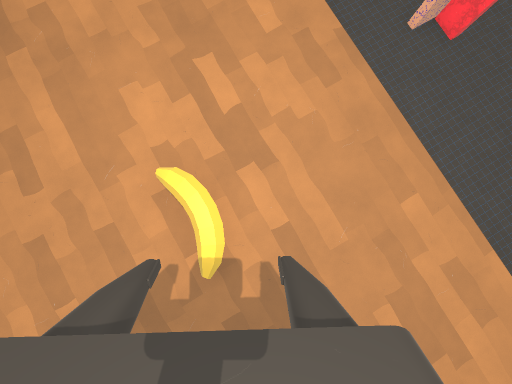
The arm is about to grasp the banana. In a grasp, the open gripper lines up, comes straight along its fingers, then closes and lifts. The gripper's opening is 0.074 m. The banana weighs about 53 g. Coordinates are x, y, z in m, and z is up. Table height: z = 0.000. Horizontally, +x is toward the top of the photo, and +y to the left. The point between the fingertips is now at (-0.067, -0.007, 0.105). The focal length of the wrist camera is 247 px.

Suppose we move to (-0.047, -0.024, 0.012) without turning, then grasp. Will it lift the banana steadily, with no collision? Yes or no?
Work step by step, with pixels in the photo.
Open fingertips: (211, 228) and (283, 226)
Their height above the table: 0.012 m
Way in: a finger hits the banana at (208, 240).
Answer: No
